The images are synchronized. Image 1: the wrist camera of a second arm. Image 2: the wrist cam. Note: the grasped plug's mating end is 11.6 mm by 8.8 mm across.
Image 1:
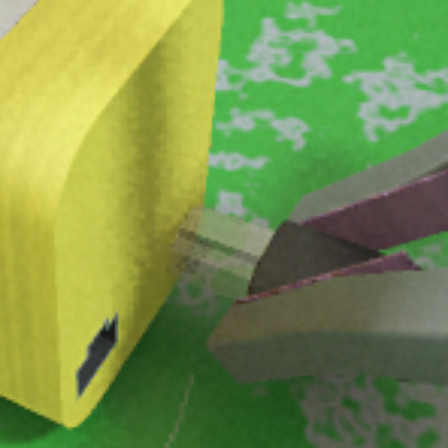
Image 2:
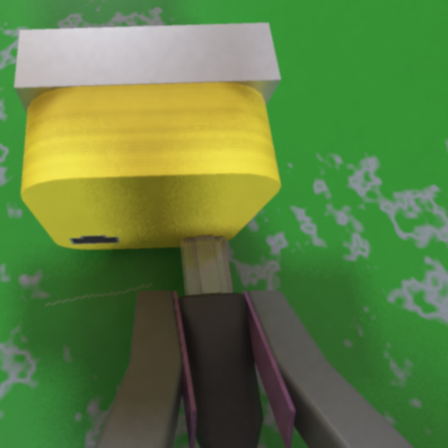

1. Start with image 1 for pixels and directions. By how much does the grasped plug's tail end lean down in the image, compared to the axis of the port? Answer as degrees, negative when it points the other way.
-1
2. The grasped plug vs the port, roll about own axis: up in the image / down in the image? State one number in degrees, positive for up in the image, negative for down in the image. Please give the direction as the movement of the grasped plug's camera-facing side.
0
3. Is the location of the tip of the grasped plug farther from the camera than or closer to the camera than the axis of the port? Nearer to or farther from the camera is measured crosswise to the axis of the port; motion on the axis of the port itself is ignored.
Farther
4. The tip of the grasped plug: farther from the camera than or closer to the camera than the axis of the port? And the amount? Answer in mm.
Farther, 18.8 mm
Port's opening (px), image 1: [97, 356]
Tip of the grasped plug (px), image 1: [183, 238]
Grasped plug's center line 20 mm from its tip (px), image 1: [292, 279]
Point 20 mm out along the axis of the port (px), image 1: [213, 408]
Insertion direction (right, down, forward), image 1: [-0.87, -0.36, 0.34]
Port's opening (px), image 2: [94, 240]
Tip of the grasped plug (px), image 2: [201, 239]
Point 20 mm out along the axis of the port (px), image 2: [94, 318]
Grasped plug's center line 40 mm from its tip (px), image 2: [222, 407]
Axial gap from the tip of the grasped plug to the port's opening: 0.3 mm
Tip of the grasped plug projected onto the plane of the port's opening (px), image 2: [201, 238]
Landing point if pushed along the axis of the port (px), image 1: [181, 238]
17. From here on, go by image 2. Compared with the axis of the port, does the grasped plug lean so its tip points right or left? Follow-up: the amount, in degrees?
Left, 1 degree
